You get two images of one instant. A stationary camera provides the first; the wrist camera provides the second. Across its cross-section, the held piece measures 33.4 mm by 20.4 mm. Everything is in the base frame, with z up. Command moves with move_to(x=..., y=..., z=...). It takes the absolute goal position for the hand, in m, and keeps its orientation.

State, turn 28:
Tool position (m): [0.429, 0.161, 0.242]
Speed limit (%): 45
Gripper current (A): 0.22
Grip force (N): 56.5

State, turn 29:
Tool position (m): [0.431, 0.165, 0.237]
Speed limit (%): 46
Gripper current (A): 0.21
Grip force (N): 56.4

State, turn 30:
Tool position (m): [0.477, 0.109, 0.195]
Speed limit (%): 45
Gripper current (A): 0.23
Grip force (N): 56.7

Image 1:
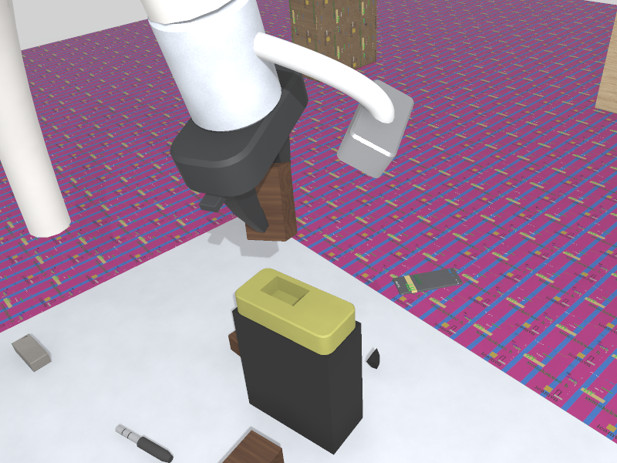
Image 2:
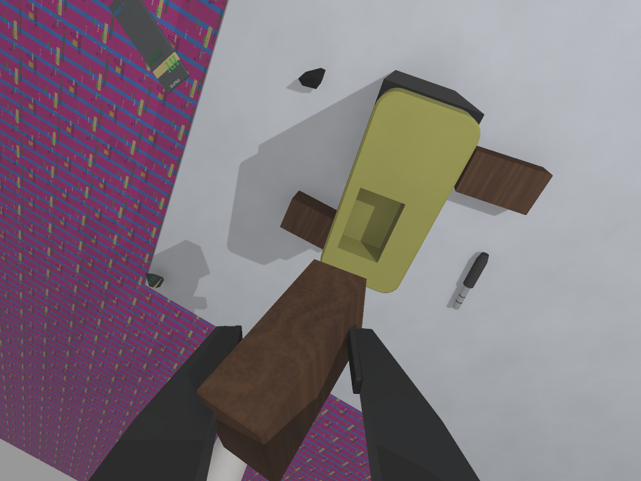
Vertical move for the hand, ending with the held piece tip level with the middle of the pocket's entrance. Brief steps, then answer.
Now at [0.477, 0.109, 0.195]
Move by [0.000, 0.000, -0.048]
x: 0.477 + 0.000 = 0.477
y: 0.109 + 0.000 = 0.109
z: 0.195 - 0.048 = 0.147
=> move_to(x=0.477, y=0.109, z=0.147)
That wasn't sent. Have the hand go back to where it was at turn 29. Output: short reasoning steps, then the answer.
Now at [0.477, 0.109, 0.195]
Move by [-0.046, 0.056, 0.042]
x: 0.477 - 0.046 = 0.431
y: 0.109 + 0.056 = 0.165
z: 0.195 + 0.042 = 0.237
=> move_to(x=0.431, y=0.165, z=0.237)
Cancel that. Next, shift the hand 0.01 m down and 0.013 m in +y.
move_to(x=0.477, y=0.122, z=0.185)
